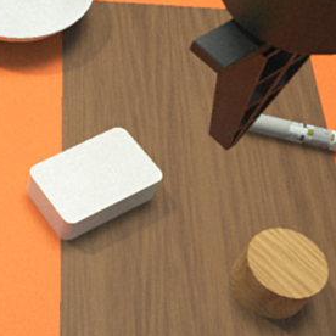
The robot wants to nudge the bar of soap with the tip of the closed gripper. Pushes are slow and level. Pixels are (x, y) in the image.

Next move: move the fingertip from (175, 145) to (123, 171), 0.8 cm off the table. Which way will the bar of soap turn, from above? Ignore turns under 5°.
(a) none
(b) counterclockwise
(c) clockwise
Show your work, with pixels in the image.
In the image, it goes mostly left.
The center of mass is at (93, 182). Projected to the push's height, it's at (91, 186).
The push's line passes through the center of mass.
Pushing left, through the center of mass, slides it with almost no turn.
Answer: a
